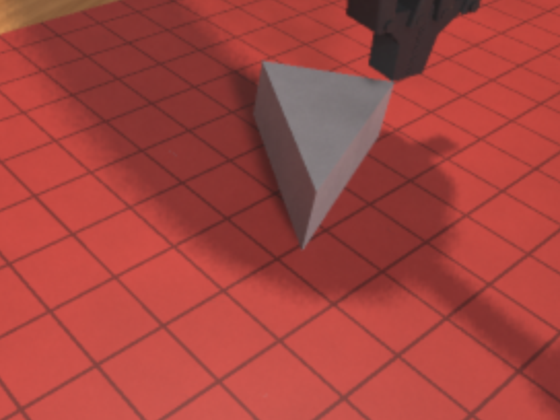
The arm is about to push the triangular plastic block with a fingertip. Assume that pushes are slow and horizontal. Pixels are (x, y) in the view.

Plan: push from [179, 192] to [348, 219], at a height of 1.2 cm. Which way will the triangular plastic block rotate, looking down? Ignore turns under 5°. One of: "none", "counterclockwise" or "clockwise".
counterclockwise
